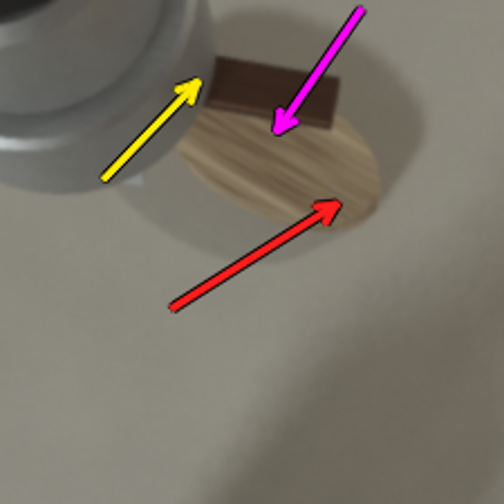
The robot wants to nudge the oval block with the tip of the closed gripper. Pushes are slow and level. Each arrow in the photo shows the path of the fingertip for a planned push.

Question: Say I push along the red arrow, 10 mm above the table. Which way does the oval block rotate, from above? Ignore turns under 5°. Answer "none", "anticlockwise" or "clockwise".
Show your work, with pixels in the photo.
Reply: The push goes from (173, 307) to (336, 204).
In the photo, it goes mostly right.
The center of mass is at (268, 145).
The push's line passes below the center of mass.
Pushing right, below the center of mass, turns it counterclockwise.
Answer: anticlockwise
